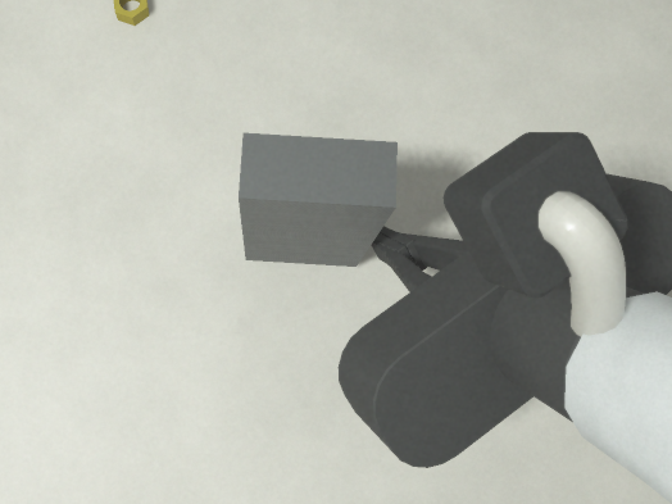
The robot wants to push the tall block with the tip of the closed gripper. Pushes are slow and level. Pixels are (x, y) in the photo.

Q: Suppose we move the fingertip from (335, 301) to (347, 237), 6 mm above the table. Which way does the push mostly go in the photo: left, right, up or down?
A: up

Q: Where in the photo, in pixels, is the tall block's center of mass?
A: (309, 210)

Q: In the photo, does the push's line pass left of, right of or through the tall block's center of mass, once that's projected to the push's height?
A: Right of it

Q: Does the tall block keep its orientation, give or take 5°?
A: No.
